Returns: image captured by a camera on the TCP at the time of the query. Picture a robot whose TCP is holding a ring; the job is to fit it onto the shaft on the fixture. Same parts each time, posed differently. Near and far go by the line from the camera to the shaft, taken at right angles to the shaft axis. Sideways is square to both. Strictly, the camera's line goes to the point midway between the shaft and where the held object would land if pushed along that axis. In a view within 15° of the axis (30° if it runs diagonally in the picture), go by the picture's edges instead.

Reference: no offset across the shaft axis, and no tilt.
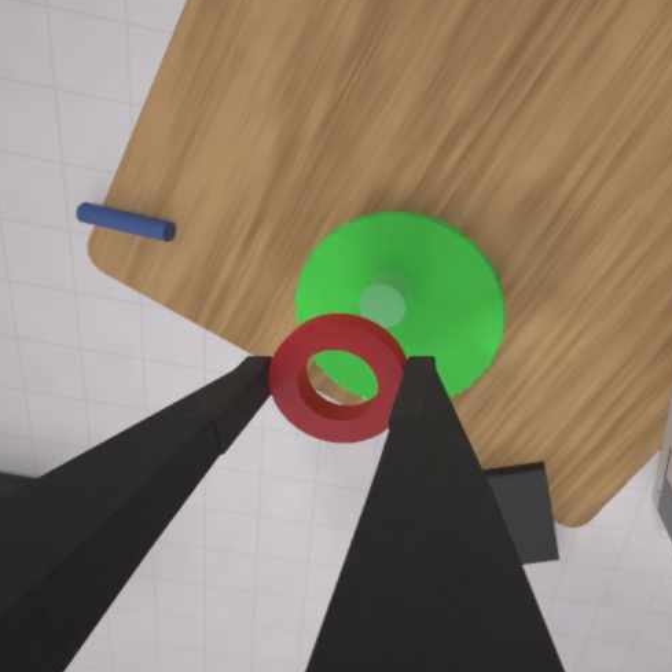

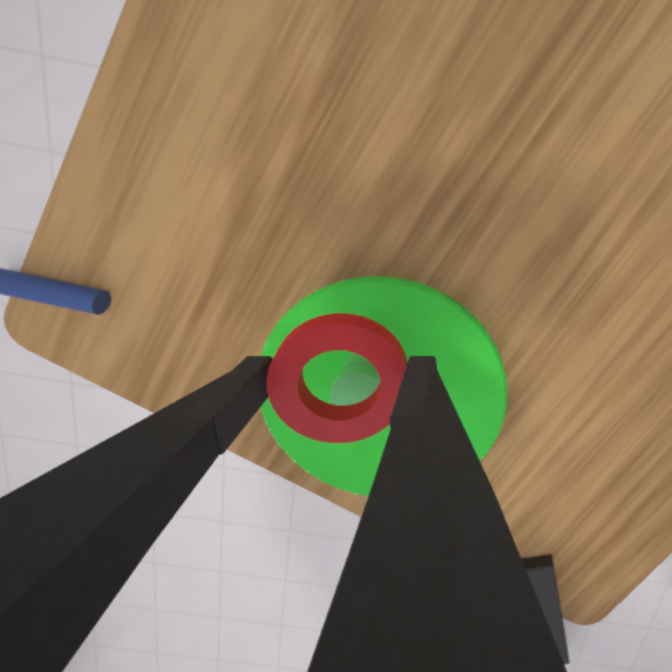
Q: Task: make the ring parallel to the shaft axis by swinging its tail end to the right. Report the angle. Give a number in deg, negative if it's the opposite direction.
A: -8.4
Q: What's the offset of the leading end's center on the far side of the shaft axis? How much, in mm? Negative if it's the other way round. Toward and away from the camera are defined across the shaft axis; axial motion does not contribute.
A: -13.0
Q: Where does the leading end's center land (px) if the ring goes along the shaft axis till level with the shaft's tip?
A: (353, 353)

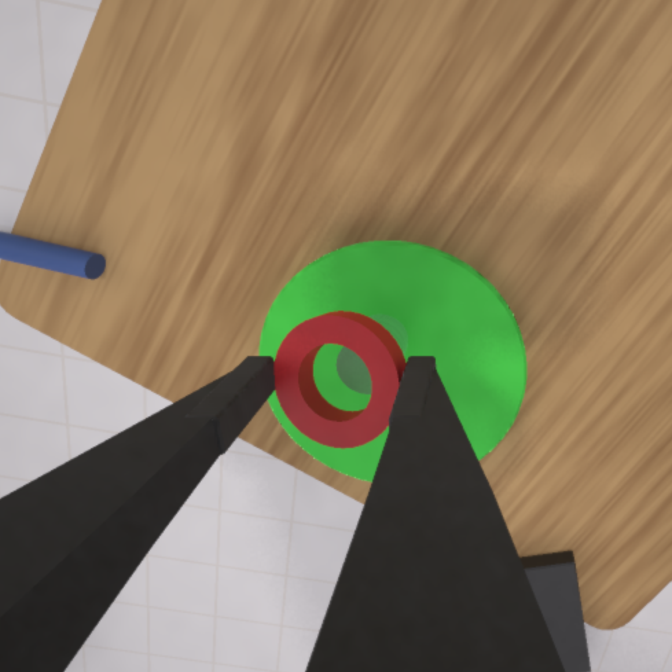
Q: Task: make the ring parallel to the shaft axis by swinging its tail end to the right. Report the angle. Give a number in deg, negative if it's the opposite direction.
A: +14.8
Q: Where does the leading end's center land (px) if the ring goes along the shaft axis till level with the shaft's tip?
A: (352, 367)

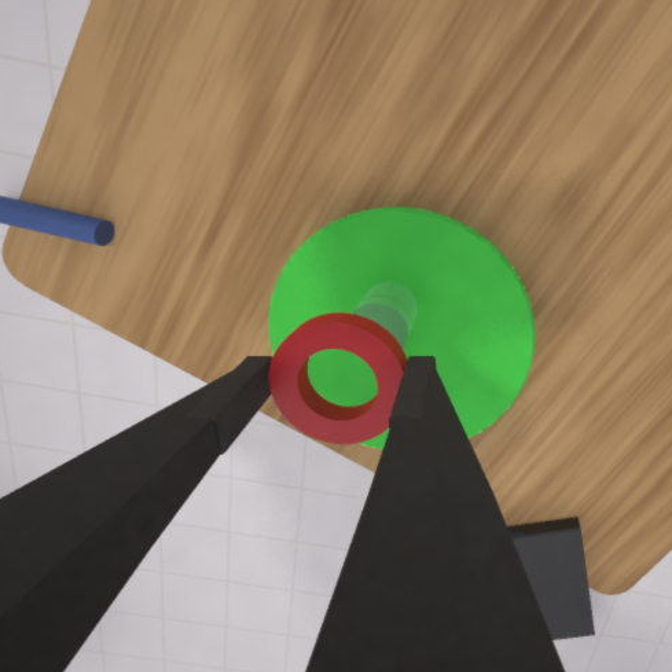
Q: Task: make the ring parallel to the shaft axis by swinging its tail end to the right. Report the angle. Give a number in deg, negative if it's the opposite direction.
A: +1.4
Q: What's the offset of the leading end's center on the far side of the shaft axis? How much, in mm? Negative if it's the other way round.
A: +11.3
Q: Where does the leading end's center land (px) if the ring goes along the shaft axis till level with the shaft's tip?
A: (353, 359)

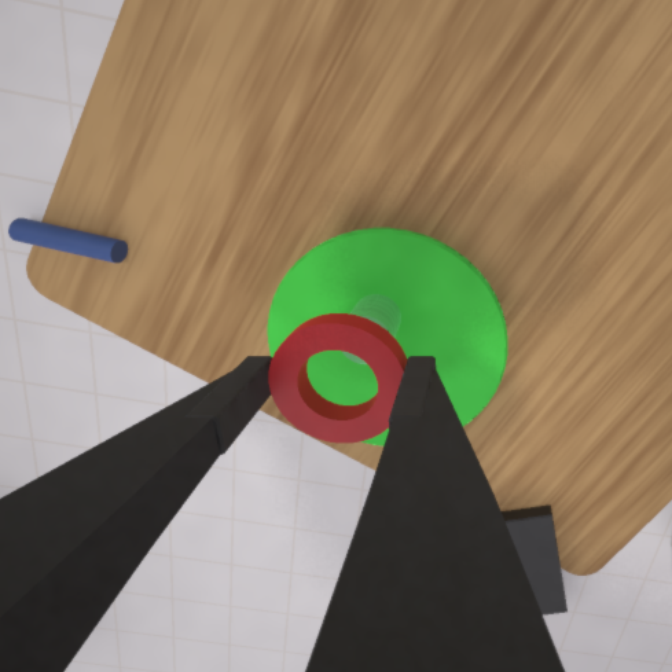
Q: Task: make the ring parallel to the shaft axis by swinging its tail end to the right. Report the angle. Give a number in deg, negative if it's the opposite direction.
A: +0.2
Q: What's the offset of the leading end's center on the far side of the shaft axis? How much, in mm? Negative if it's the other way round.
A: -1.2
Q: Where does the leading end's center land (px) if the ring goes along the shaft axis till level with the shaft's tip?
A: (364, 337)

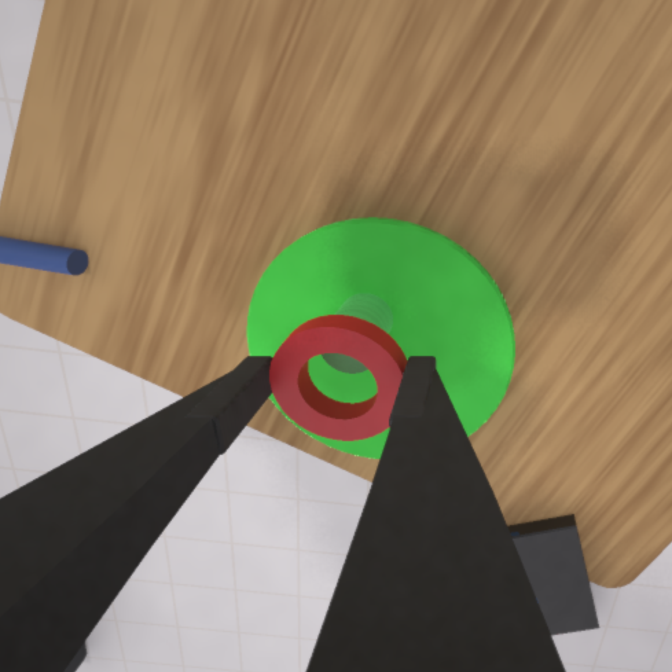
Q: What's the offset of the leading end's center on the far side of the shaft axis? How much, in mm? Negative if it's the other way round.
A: +3.8
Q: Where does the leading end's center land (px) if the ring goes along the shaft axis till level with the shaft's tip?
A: (351, 361)

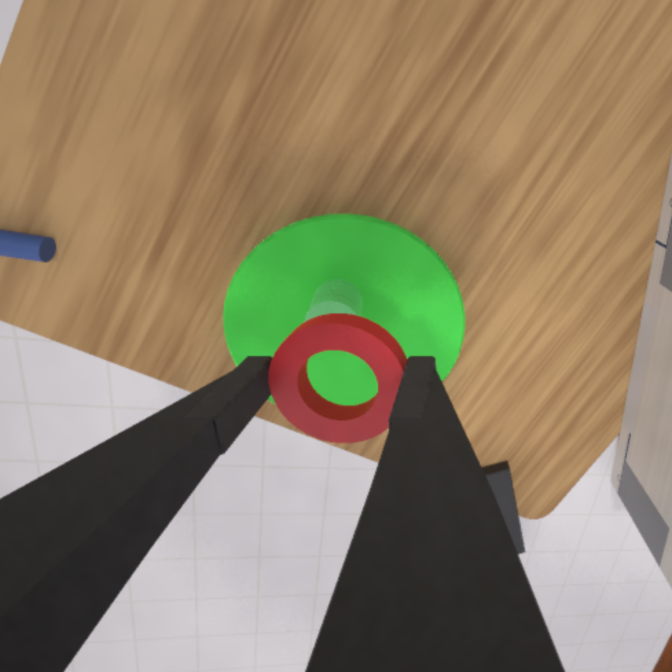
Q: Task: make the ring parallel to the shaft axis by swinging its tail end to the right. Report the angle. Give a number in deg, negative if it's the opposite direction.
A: +10.7
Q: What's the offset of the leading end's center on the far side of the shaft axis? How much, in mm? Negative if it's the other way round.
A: -2.2
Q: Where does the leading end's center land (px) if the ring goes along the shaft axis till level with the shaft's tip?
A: (353, 322)

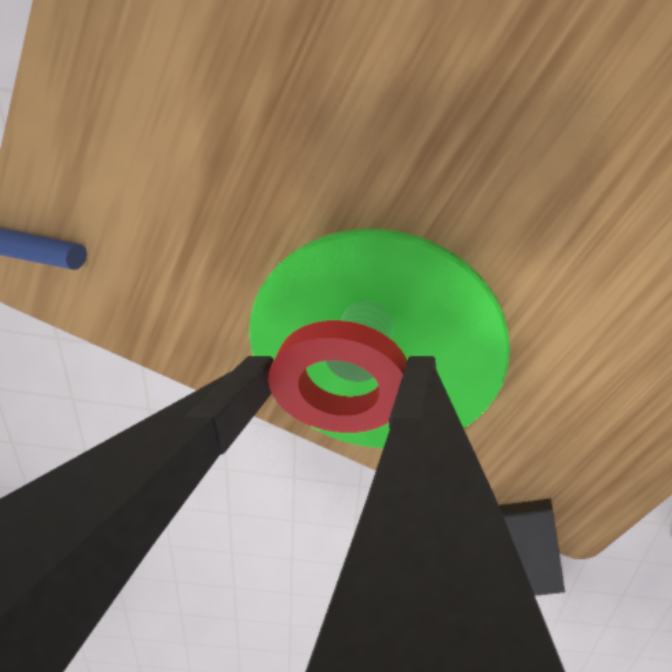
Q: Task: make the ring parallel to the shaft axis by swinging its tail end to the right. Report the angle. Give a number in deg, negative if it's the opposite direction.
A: -4.3
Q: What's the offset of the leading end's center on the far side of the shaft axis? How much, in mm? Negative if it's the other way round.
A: -2.4
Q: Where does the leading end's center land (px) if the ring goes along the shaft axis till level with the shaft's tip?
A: (353, 350)
